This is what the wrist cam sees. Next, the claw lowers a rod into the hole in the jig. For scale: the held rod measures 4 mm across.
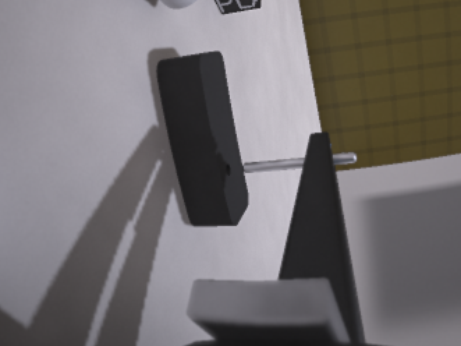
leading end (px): [243, 168]
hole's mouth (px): [228, 169]
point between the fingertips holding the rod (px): [323, 150]
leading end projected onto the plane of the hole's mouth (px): [228, 169]
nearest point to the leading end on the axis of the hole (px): [243, 168]
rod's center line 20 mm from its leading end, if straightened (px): [295, 163]
